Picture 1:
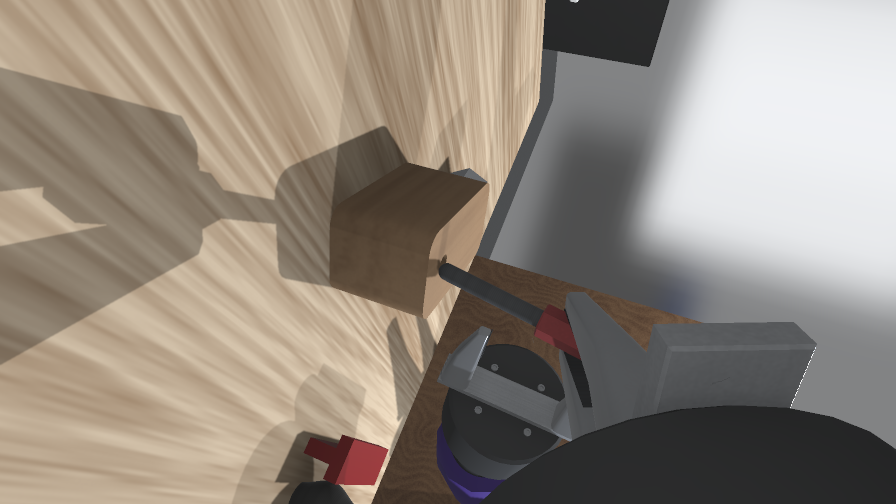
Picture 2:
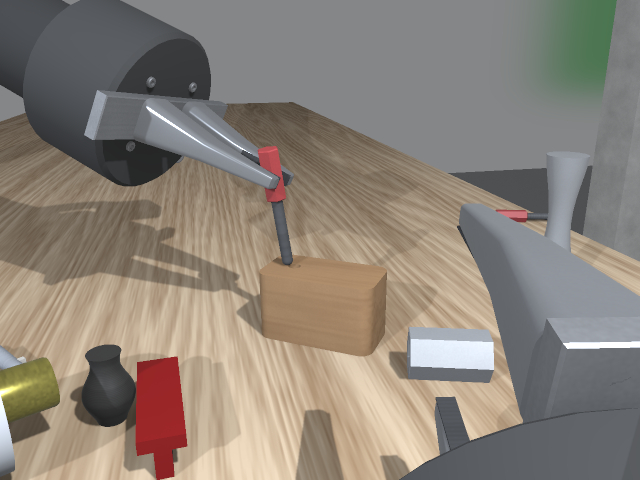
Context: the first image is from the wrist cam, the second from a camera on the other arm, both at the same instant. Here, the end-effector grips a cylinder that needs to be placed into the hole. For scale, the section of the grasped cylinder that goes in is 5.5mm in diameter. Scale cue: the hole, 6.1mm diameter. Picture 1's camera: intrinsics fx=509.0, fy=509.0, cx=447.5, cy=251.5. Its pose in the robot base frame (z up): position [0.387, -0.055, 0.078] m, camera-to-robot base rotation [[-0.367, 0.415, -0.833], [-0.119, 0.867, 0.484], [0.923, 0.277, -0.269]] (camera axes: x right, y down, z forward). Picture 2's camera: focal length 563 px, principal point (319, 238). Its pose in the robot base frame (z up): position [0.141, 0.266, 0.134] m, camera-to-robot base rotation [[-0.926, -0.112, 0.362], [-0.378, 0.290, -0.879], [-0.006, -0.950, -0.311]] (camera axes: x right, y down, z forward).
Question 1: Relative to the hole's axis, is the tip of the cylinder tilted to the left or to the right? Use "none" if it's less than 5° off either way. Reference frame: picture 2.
right
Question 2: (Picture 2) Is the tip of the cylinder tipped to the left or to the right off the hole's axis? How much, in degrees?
8° right
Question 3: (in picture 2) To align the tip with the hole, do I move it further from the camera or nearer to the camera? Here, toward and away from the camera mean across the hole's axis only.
nearer
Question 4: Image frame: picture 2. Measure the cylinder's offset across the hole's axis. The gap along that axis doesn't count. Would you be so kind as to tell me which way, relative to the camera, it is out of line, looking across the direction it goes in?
Away from the camera
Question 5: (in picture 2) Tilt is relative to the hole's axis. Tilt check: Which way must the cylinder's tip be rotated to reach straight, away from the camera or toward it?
The tip must be rotated 5° toward the camera.
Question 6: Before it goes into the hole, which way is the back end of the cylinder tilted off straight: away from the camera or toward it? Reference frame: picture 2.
The back end is tilted 5° toward the camera.
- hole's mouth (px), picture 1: (443, 263)
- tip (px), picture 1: (439, 268)
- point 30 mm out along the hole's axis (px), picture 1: (533, 291)
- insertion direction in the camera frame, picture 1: [-0.92, -0.28, 0.27]
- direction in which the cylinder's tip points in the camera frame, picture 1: [-0.86, -0.43, 0.27]
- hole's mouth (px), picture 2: (294, 266)
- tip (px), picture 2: (288, 264)
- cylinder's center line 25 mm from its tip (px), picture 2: (280, 218)
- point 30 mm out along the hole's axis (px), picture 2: (293, 207)
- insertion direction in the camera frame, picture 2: [0.01, 0.95, 0.31]
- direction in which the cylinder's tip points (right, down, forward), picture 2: [0.14, 0.91, 0.39]
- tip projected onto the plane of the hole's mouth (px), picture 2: (288, 265)
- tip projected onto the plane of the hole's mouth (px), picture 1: (439, 267)
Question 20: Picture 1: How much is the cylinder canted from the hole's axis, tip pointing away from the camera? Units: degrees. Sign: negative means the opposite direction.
0
